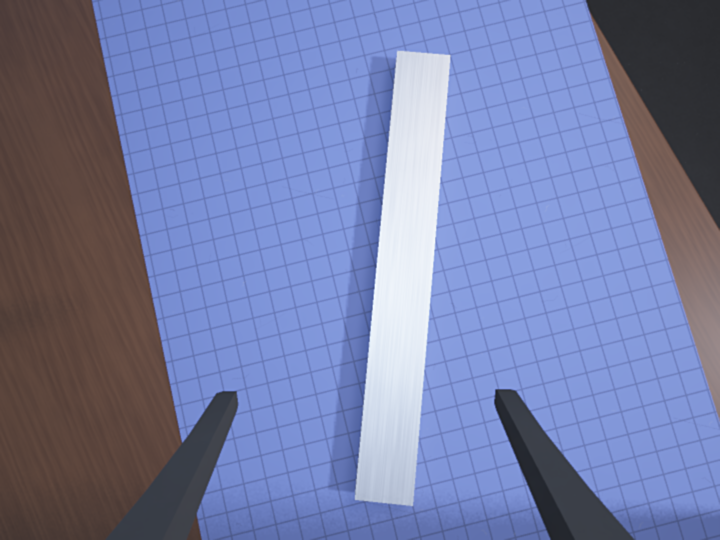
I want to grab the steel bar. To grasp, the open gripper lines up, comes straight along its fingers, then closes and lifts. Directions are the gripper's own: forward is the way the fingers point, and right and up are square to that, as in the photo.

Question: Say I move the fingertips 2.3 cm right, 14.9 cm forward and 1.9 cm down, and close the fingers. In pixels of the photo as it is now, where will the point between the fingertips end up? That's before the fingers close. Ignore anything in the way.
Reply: [404, 269]

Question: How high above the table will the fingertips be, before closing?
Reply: 0.7 cm

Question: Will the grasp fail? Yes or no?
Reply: No
